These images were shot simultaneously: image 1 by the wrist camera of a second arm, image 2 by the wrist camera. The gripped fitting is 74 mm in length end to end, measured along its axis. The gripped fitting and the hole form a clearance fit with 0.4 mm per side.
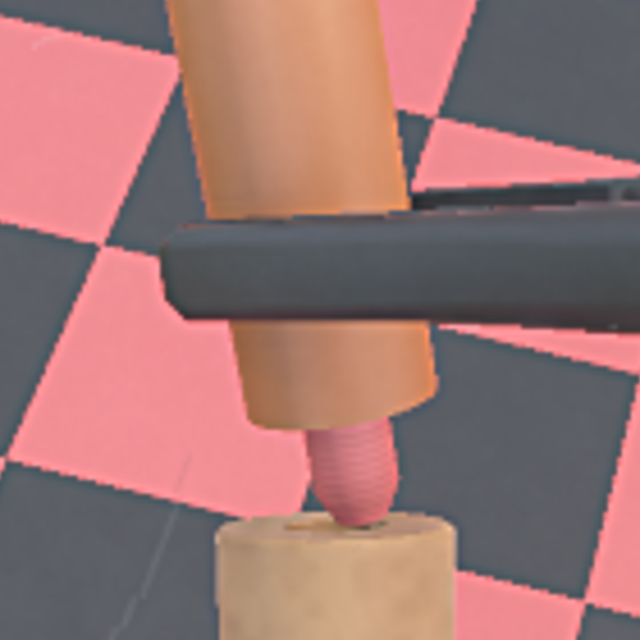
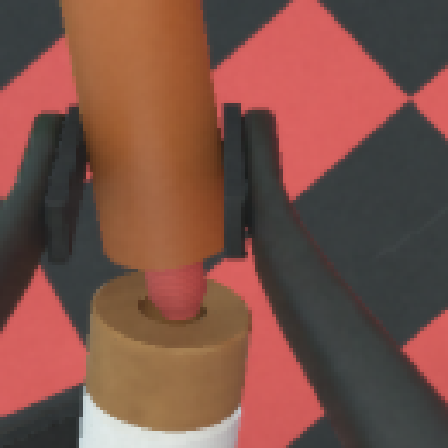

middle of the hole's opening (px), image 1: (334, 525)
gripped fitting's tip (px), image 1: (361, 516)
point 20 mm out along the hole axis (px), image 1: (328, 235)
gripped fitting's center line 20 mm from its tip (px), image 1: (312, 234)
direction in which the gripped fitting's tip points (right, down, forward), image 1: [0.15, 0.91, 0.39]
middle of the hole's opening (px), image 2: (172, 307)
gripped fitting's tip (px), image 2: (181, 311)
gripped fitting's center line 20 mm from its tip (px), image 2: (152, 133)
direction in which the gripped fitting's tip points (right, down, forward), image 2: [0.14, 0.94, 0.32]
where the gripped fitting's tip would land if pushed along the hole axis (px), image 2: (180, 316)
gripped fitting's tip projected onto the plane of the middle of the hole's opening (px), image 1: (361, 525)
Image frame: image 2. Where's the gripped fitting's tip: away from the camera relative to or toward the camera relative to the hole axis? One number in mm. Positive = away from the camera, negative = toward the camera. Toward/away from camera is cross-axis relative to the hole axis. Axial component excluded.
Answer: -1.7
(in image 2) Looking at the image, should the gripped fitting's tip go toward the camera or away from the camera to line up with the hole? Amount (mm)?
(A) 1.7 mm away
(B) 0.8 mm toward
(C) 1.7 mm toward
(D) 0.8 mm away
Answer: A
